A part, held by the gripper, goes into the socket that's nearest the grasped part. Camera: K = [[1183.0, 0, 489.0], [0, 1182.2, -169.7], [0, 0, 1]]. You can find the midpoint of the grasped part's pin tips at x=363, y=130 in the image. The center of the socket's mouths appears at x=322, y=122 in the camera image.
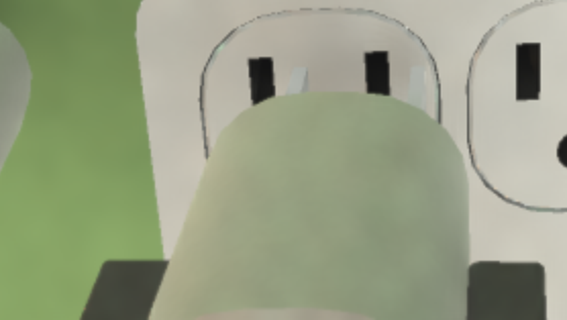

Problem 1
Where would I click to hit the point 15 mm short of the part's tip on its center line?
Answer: x=347, y=218
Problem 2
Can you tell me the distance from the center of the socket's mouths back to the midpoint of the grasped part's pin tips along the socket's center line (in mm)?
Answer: 2.9
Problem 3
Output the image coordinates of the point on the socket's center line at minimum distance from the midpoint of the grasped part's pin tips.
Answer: x=321, y=137
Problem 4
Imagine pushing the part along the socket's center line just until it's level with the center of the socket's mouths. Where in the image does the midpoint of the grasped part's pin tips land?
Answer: x=363, y=115
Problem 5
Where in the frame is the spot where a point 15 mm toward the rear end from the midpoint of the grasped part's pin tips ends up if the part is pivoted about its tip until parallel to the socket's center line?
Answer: x=362, y=219
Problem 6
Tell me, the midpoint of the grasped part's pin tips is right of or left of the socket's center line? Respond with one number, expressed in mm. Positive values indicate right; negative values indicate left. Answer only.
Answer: 4.5
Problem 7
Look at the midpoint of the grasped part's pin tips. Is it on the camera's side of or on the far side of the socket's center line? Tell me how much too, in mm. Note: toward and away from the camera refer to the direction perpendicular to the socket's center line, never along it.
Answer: 1.1 mm to the camera's side
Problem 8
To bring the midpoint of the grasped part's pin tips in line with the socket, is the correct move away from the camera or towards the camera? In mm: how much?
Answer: 1.1 mm away
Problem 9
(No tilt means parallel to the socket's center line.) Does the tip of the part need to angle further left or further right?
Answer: Further left
